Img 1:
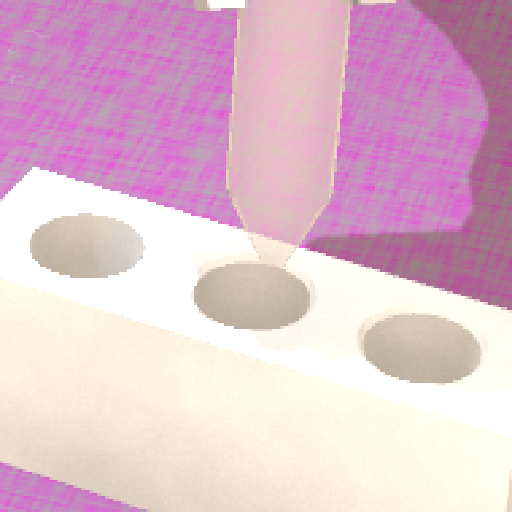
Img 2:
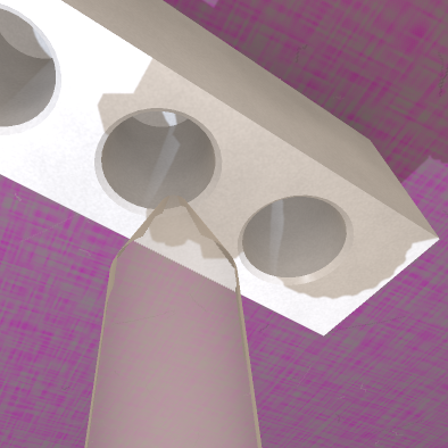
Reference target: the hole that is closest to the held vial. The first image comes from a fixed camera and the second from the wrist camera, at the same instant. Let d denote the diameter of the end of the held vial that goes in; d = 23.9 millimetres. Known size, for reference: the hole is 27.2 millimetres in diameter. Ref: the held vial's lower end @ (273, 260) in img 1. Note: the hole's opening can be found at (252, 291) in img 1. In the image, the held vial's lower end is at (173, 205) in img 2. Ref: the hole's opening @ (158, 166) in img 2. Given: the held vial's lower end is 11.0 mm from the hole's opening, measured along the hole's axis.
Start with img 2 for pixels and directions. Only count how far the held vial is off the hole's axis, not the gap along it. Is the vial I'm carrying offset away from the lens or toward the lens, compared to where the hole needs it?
It's offset away from the lens.
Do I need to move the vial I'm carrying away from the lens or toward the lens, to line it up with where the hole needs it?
I need to move it toward the lens.
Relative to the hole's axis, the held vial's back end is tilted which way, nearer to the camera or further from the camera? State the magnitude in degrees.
further, 3°
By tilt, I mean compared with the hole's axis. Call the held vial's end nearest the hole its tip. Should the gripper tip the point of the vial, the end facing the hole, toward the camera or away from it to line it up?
Away from it
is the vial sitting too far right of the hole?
yes
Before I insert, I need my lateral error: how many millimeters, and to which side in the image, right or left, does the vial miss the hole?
4 mm, right
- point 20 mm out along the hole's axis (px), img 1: (257, 220)
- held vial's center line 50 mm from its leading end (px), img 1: (288, 81)
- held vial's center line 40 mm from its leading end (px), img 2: (173, 367)
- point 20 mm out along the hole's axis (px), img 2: (156, 217)
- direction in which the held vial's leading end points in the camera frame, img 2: [0.00, -0.57, 0.82]
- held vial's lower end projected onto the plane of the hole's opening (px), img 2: (173, 179)
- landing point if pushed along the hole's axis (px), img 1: (270, 299)
